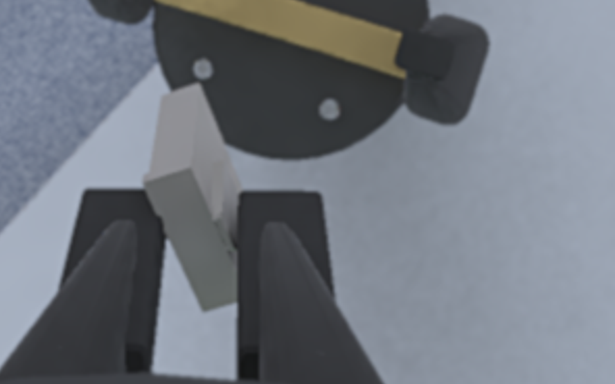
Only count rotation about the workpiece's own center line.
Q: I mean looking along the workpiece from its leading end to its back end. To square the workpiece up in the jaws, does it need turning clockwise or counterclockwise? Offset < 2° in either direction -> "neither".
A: counterclockwise

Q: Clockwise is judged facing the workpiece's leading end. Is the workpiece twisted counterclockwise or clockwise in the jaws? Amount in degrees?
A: clockwise, 21°

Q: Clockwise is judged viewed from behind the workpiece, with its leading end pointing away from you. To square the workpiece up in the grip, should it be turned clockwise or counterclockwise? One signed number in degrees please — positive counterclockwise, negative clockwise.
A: -21
